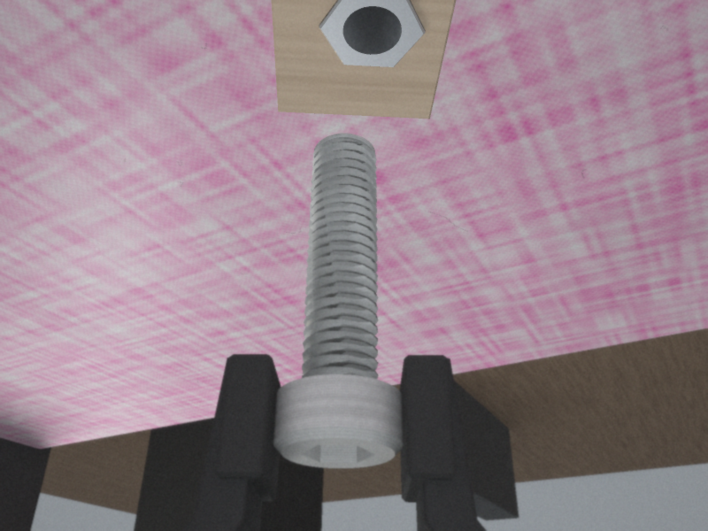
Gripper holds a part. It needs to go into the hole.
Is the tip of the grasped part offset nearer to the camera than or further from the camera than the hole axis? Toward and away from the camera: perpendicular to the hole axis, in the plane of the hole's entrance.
further

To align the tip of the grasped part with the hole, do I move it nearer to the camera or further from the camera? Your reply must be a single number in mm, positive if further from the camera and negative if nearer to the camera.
-1

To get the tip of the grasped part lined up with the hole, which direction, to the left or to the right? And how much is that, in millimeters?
right, 5 mm

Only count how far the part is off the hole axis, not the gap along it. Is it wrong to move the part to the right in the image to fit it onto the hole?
No

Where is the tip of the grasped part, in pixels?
(344, 153)

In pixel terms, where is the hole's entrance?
(372, 31)

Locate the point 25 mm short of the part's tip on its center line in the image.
(342, 268)

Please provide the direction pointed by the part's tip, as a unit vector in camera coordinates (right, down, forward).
[0.01, -0.86, 0.51]

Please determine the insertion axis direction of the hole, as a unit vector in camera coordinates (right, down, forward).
[0.01, -0.86, 0.51]

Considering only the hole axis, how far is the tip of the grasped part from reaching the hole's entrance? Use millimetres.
33 mm

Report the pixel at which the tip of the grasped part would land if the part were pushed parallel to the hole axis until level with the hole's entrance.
(347, 33)
